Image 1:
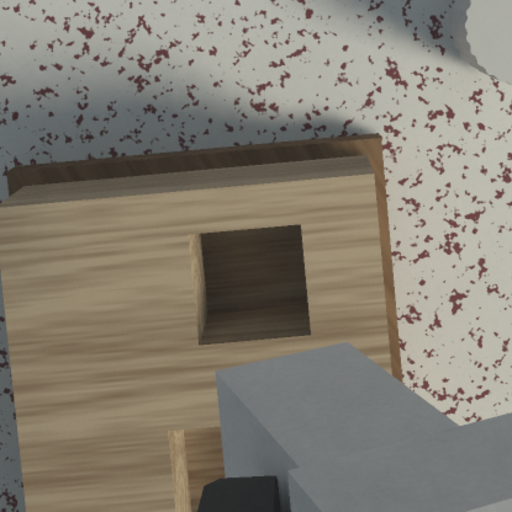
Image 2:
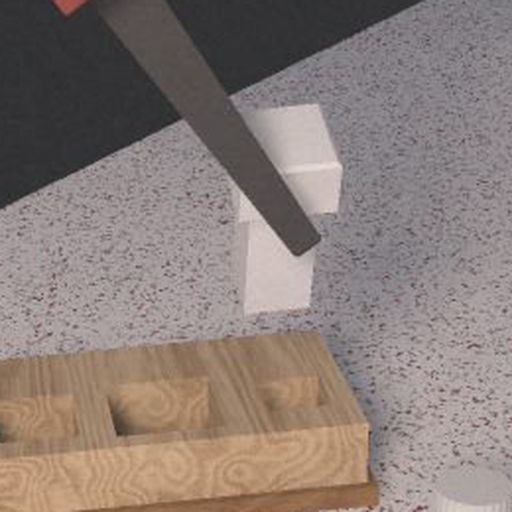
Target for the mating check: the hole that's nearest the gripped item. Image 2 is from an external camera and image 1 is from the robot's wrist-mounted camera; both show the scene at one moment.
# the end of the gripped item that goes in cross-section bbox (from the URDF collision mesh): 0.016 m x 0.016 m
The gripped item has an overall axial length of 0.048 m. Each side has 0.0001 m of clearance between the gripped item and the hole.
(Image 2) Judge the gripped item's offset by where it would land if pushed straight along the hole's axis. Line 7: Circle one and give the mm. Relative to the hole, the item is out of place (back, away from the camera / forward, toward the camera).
Forward, toward the camera, 6.7 mm
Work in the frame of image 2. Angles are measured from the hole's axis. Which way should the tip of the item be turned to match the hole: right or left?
Right
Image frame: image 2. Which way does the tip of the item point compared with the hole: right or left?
Left
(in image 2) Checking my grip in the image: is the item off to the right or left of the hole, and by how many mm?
Left, 6.2 mm
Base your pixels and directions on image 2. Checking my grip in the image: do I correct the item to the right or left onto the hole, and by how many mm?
Right, 6.2 mm
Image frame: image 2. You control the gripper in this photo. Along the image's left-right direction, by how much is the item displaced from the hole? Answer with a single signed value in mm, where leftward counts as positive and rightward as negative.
+6.2 mm
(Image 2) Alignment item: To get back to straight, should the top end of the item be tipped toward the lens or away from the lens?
The top end should be tipped 20° away from the lens.
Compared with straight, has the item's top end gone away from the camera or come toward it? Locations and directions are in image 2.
Toward
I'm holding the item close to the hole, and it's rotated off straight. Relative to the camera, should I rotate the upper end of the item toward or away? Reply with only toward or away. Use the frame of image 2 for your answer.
away
